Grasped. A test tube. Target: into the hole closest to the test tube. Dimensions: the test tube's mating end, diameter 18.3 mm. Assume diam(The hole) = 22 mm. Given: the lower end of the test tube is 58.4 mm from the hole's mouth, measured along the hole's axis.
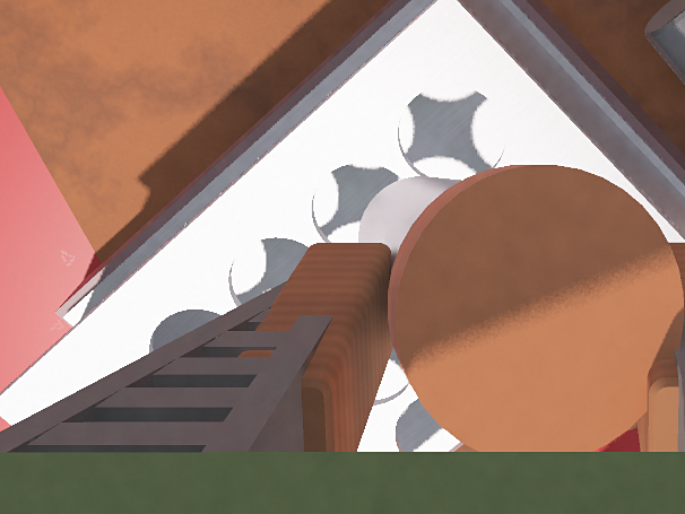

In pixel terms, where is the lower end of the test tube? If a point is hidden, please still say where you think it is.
[419, 236]
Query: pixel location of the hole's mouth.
[451, 136]
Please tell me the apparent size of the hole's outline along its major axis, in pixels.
109
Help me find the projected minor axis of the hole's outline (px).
101
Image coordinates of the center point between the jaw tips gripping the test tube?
[510, 296]
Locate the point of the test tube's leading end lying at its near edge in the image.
[431, 183]
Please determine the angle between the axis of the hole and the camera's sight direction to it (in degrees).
21
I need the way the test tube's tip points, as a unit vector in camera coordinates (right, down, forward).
[-0.24, 0.08, 0.97]
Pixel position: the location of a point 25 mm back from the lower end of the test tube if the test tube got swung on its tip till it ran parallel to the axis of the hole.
[394, 321]
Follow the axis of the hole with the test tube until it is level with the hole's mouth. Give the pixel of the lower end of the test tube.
[455, 110]
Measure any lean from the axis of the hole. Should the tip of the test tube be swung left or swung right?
It should be swung right.
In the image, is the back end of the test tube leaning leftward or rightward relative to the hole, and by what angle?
Rightward, 7°
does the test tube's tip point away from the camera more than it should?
yes
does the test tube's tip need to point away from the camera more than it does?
no
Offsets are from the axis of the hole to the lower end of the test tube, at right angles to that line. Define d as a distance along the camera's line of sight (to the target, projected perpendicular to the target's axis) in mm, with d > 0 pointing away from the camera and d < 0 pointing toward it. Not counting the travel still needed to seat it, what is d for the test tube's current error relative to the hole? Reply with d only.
-6
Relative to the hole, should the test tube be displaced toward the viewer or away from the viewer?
Away from the viewer
